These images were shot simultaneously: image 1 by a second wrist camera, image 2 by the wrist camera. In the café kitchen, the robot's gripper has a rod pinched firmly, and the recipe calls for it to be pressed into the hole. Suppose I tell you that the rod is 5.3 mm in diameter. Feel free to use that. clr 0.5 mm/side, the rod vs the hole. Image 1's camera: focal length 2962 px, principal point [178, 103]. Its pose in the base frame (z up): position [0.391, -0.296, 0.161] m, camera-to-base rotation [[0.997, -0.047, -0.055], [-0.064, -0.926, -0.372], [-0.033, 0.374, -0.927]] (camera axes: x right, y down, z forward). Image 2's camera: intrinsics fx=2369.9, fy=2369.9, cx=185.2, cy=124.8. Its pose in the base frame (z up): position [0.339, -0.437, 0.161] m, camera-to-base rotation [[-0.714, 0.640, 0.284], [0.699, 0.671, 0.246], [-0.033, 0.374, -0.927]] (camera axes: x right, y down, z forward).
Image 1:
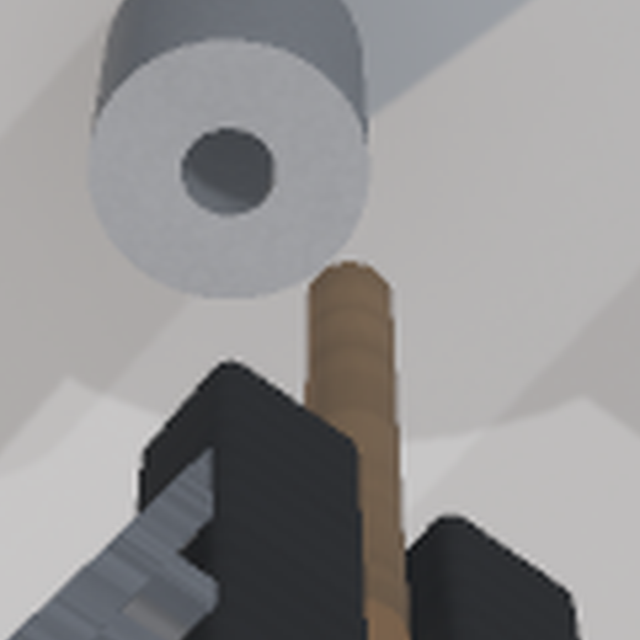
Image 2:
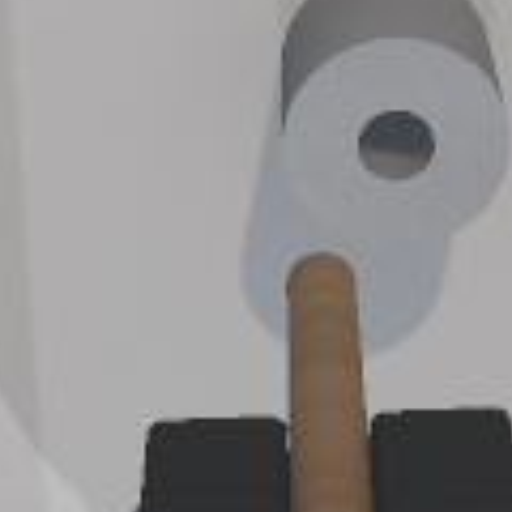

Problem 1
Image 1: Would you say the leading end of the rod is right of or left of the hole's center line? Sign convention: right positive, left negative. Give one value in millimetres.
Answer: 8

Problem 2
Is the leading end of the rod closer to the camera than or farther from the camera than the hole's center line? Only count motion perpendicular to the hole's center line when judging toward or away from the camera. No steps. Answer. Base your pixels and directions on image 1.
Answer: Farther

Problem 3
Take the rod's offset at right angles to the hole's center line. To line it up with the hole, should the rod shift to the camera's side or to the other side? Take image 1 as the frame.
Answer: the camera's side
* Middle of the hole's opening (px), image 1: [228, 172]
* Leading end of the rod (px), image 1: [349, 300]
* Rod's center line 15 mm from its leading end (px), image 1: [351, 417]
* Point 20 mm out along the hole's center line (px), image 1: [222, 301]
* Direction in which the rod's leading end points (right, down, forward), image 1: [0.04, -0.39, 0.92]
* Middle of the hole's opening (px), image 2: [396, 145]
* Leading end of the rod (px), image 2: [321, 283]
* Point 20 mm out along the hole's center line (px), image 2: [409, 246]
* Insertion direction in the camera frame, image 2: [0.03, -0.37, 0.93]
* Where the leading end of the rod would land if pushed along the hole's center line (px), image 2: [317, 192]
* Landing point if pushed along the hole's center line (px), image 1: [343, 186]
